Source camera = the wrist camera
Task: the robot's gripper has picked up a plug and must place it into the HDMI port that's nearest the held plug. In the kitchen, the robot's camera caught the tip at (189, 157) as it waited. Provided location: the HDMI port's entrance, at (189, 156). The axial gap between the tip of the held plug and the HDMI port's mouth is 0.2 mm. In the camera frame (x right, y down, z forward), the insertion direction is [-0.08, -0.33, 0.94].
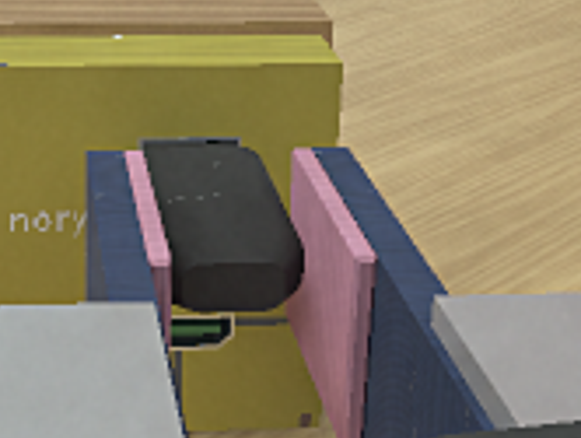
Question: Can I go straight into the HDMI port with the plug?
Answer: Yes. It's lined up and straight, so guide it straight in.
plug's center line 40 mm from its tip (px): (228, 271)
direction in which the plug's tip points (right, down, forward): [-0.07, -0.34, 0.94]
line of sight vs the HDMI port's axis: 21 degrees
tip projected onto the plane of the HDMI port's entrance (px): (189, 156)
